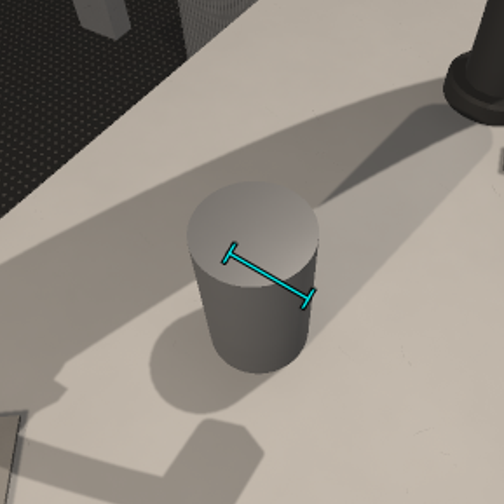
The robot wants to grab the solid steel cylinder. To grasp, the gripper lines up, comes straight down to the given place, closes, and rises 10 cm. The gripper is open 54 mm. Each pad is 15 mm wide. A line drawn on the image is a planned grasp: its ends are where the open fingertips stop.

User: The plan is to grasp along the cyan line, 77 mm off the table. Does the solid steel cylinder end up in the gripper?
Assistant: No
